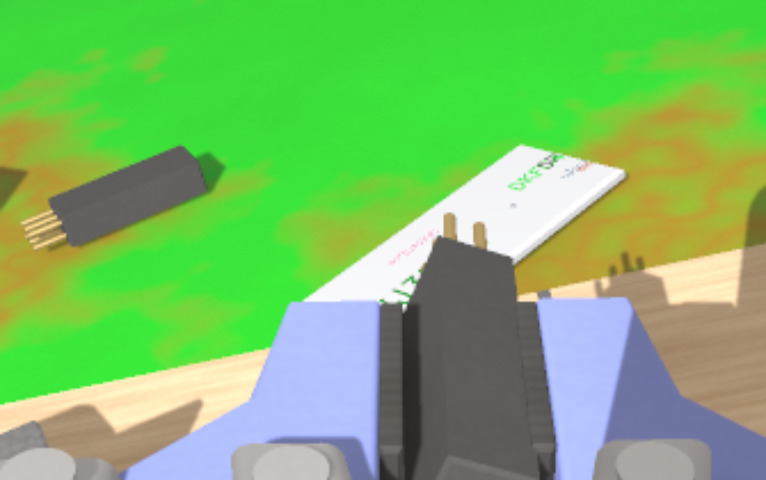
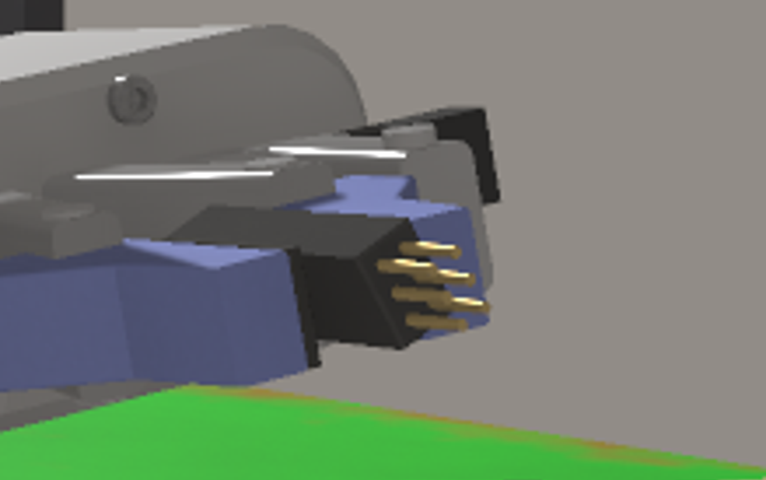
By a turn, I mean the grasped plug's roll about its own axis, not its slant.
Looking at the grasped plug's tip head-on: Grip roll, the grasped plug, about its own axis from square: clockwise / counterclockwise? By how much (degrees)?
Counterclockwise, 21°
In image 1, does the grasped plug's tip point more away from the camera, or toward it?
Away
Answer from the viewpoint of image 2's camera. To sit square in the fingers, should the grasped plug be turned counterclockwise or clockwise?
Clockwise
